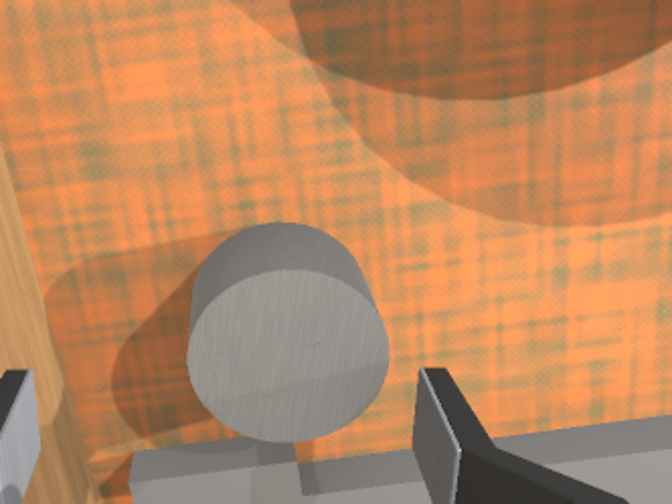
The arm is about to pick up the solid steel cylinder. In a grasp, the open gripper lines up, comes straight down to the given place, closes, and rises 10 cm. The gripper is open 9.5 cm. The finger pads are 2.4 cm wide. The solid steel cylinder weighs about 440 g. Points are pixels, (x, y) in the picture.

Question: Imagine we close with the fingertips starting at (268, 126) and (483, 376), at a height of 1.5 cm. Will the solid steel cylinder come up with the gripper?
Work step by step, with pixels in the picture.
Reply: Way in: clear.
The fingers overlap it by 1.3 cm from their tips.
They meet a corner or a slope.
That's too steep for friction to hold.
Answer: No.
